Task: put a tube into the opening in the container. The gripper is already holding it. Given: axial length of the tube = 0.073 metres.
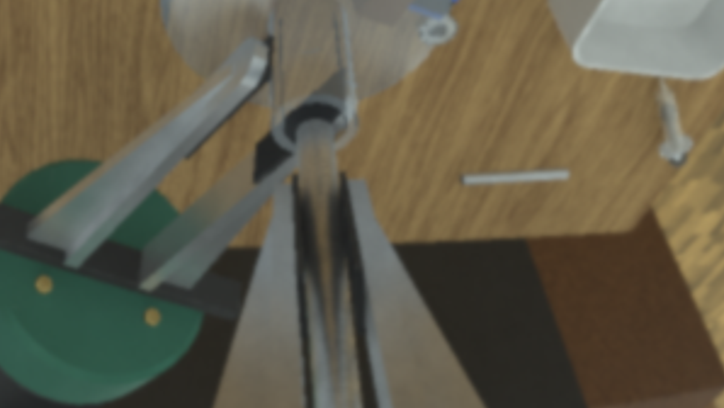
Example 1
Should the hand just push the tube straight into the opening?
Yes. It's lined up and straight, so guide it straight in.
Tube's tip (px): (314, 132)
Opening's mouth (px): (314, 125)
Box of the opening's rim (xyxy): [282, 102, 347, 148]
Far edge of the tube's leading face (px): (315, 144)
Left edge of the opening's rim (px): (282, 128)
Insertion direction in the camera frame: [-0.14, -0.70, 0.70]
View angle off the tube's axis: 46°
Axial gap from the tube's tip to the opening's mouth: 0 mm
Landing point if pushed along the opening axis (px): (314, 131)
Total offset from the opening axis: 2 mm
